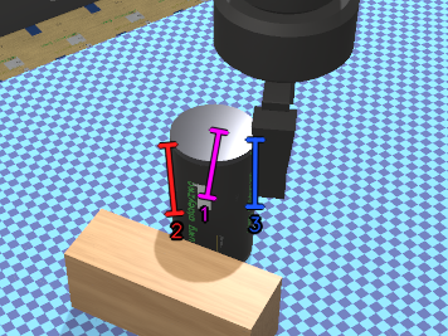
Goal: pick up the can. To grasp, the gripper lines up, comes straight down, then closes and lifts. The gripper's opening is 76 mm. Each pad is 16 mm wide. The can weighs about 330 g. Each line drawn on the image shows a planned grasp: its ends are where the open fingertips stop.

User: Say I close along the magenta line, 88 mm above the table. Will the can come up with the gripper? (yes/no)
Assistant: yes
